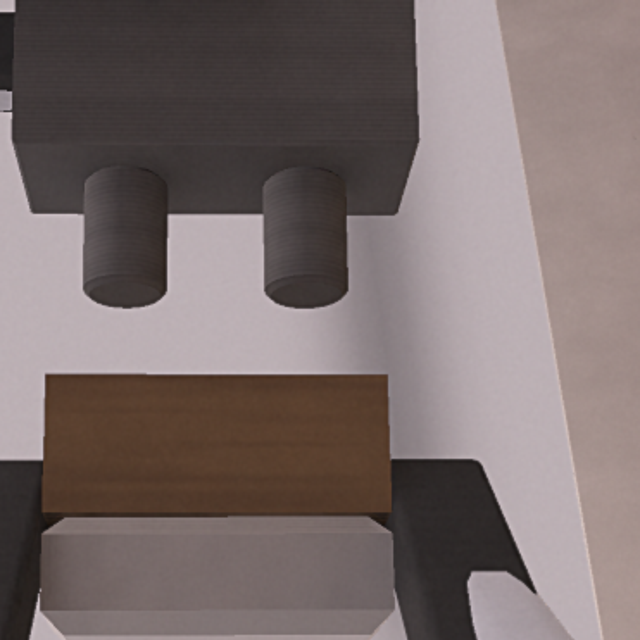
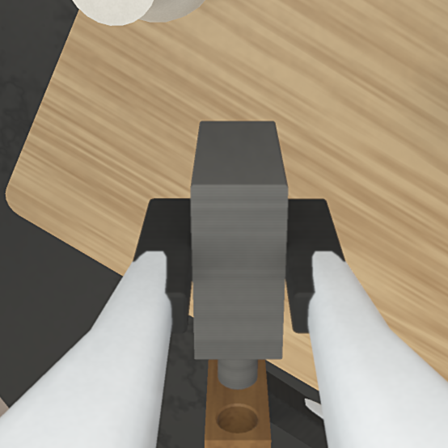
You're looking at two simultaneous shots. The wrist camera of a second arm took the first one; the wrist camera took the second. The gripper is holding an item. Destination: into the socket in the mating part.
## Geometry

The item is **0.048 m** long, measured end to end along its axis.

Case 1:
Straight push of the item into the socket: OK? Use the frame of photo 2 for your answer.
Yes. It's lined up and straight, so push it straight in.
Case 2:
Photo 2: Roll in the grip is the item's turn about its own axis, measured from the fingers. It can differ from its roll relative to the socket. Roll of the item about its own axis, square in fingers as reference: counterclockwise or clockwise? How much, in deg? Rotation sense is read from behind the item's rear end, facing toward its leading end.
0 deg
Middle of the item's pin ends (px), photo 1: (215, 295)
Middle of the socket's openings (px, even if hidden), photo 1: (216, 396)
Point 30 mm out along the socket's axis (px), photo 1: (215, 111)
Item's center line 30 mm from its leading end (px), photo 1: (214, 20)
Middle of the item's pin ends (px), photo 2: (237, 353)
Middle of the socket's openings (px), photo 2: (237, 391)
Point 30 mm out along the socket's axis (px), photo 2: (237, 275)
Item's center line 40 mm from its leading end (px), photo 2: (238, 186)
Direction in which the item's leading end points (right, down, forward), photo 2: [0.00, 0.92, 0.40]
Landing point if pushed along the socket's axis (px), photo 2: (237, 391)
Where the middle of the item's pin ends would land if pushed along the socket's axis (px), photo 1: (216, 396)
